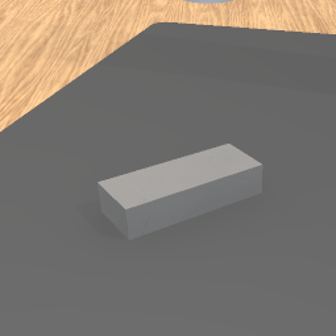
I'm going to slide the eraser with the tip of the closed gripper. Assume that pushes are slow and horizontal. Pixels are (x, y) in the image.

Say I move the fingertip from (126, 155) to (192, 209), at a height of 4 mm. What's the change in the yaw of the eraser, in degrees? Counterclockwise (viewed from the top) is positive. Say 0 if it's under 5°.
42
